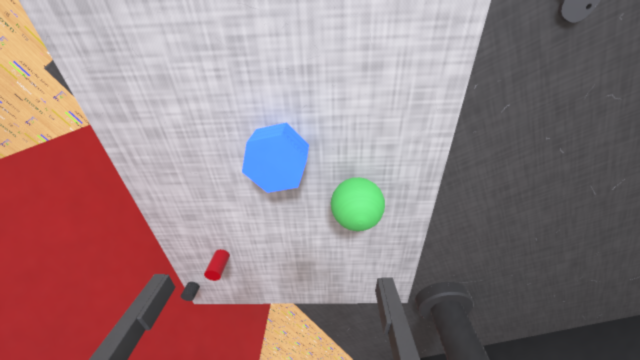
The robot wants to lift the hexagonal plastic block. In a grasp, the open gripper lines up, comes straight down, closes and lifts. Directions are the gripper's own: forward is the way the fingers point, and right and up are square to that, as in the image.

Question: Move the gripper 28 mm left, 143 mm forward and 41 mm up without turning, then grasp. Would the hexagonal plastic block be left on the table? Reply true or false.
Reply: true

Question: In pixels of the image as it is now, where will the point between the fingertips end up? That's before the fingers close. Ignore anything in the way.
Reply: (268, 118)
